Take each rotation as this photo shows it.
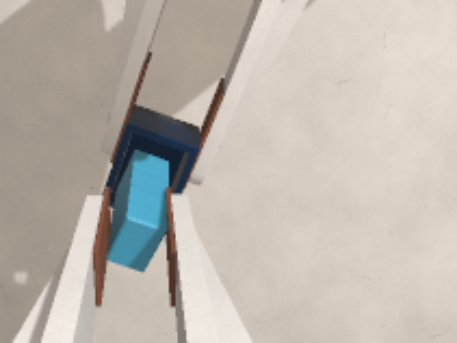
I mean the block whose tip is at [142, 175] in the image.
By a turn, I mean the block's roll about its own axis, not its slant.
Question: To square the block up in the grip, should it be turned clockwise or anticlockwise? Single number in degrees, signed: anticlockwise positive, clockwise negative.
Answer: 22
